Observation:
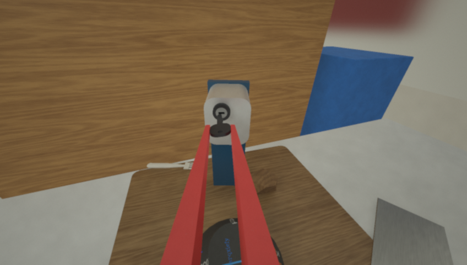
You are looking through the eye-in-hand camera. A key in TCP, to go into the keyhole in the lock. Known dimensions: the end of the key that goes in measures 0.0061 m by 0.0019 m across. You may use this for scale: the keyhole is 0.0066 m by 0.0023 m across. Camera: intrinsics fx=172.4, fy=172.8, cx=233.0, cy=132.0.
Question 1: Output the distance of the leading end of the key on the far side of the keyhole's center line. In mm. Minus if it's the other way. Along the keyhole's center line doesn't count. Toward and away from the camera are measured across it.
-1.4
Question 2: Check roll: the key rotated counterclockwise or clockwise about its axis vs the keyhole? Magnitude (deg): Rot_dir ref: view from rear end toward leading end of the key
Hard to tell from this view: somewhere between 29.0 degrees clockwise and 15.0 degrees counterclockwise. I'd look again from closer, or from another side.
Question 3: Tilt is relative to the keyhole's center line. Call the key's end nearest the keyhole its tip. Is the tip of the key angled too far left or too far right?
Too far left
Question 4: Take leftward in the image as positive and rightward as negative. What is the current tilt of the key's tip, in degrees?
3.6°
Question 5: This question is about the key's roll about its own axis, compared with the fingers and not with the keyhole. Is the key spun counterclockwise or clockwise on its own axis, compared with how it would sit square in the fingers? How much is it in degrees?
Unclear from this view: somewhere between 13.0 degrees clockwise and 32.0 degrees counterclockwise. A closer look or another angle would help.
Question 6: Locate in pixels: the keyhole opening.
[221, 113]
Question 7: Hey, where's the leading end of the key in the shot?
[220, 114]
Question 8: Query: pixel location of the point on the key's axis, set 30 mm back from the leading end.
[220, 129]
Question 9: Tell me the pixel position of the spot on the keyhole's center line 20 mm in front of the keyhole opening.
[220, 122]
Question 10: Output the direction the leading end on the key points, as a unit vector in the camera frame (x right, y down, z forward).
[-0.07, -0.53, 0.85]
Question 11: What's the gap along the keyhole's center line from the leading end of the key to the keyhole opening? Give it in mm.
7.0 mm
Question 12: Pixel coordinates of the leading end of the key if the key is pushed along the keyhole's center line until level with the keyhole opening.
[220, 111]
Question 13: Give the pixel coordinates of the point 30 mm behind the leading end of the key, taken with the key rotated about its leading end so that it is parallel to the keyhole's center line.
[218, 129]
